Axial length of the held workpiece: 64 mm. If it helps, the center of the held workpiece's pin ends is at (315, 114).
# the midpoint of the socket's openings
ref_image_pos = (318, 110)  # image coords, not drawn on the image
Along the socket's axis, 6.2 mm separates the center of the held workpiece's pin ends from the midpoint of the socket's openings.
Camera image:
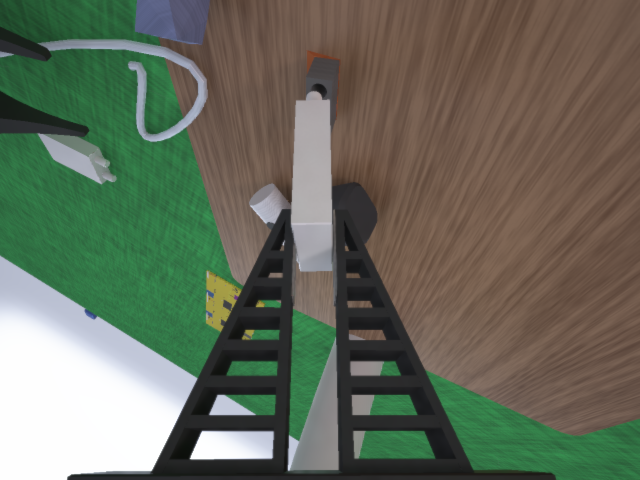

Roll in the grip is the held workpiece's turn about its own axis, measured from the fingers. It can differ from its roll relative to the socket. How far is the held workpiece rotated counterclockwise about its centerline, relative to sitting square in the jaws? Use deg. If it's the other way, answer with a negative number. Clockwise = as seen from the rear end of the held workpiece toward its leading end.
3
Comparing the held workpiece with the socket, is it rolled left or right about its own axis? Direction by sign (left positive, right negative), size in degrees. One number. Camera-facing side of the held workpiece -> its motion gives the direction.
3
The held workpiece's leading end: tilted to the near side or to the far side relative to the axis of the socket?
Near side
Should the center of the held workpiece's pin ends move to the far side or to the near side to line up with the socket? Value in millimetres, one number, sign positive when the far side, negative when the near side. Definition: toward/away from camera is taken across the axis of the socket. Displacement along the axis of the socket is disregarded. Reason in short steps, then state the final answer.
Leading end at (315, 114), socket at (318, 110)
Gap along the axis ≈ 6.2 mm
Pushed straight in, it lands at (318, 106)
Its miss has a component of 4.2 px to the near side
Scale that way ≈ 1.94 px/mm
Offset = 4.2 / 1.94 = 2.2 mm
Answer: 2.2
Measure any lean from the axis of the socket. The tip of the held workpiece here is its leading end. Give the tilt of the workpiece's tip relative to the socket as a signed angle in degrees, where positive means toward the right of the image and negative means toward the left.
-14°
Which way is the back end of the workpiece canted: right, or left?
It's canted right.
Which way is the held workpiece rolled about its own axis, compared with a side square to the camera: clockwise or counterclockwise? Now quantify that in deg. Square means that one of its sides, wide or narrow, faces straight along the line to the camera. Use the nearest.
Counterclockwise, 3 deg
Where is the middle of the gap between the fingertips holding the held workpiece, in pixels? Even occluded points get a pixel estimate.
(314, 216)
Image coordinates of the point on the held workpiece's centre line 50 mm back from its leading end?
(314, 215)
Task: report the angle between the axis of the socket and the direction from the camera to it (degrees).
37 deg
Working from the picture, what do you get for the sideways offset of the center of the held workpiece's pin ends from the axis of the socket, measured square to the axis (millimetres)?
2.3 mm
